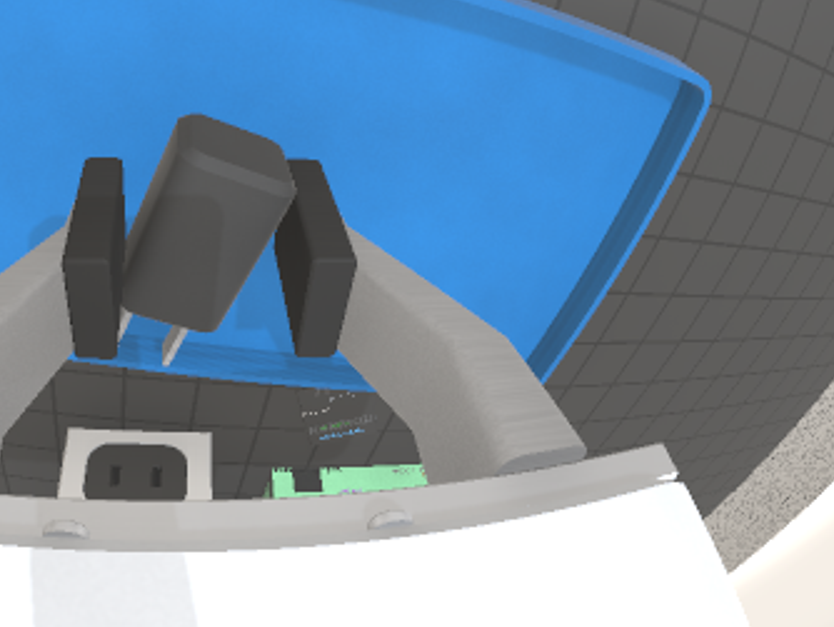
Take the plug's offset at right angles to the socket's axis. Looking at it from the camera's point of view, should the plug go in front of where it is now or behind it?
behind
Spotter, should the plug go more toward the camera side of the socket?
No
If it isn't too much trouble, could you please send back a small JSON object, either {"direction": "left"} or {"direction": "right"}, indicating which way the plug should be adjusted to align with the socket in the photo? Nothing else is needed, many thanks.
{"direction": "left"}
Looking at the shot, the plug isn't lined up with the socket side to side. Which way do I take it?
Left
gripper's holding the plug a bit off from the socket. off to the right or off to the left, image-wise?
to the right
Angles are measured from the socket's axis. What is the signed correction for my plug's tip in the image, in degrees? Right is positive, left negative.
21°
